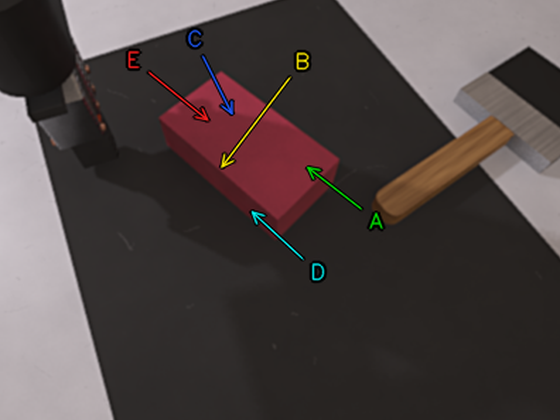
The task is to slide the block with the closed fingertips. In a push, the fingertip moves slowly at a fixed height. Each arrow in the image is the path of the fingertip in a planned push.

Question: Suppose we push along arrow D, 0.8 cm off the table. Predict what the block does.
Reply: It slides, and turns clockwise by about 15° (seen from above).
